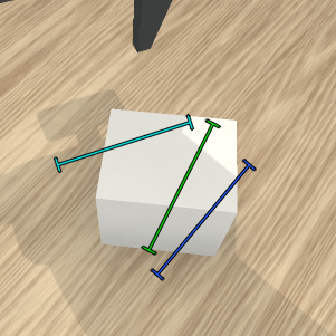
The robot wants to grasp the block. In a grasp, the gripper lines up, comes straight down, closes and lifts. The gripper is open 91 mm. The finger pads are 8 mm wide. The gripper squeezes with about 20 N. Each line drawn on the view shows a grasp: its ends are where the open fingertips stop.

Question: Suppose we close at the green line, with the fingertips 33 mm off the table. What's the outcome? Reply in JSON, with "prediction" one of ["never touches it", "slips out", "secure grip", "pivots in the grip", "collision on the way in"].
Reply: {"prediction": "secure grip"}
